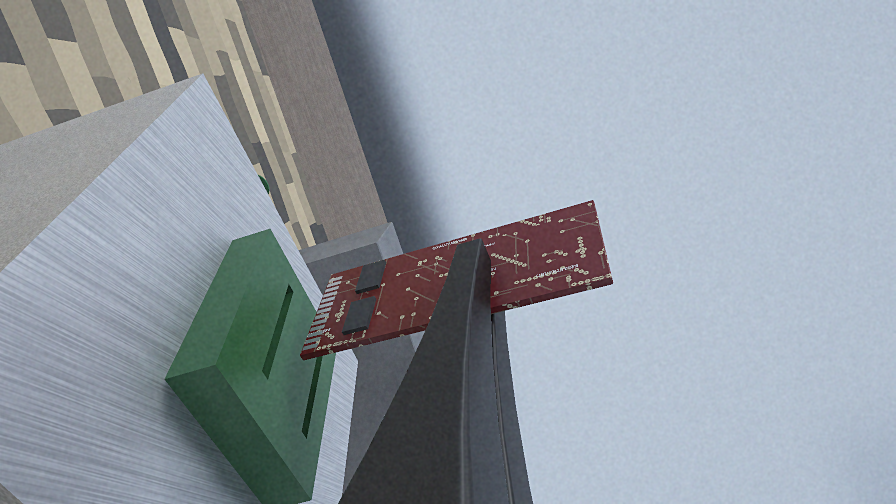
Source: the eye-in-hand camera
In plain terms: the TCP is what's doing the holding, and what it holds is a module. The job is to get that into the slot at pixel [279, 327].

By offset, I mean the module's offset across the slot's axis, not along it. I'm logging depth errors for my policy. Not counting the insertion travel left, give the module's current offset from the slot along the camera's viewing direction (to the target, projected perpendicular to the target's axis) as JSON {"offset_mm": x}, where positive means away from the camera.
{"offset_mm": 10.2}
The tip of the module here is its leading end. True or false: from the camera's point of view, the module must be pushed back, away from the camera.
False
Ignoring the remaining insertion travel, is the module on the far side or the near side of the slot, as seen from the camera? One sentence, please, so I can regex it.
It is on the far side.
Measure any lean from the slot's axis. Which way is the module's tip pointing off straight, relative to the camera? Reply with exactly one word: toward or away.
away
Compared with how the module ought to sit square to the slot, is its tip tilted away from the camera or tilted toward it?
Away from the camera
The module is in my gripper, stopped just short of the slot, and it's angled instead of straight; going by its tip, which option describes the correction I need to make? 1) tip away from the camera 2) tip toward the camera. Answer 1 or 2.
2
